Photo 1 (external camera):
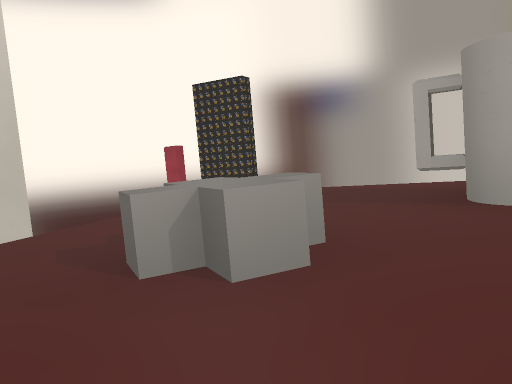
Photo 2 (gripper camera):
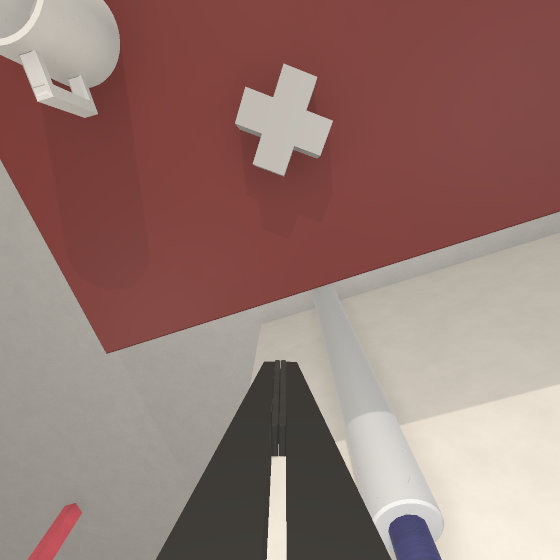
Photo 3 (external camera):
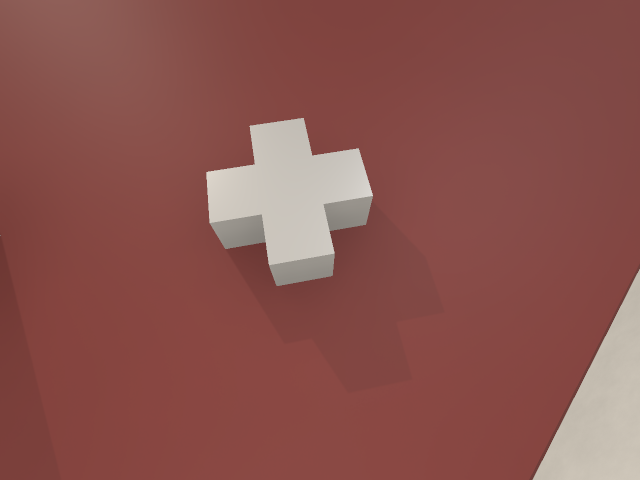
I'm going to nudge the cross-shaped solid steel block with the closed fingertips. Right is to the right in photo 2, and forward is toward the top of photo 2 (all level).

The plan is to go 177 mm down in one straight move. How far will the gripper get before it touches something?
All the way
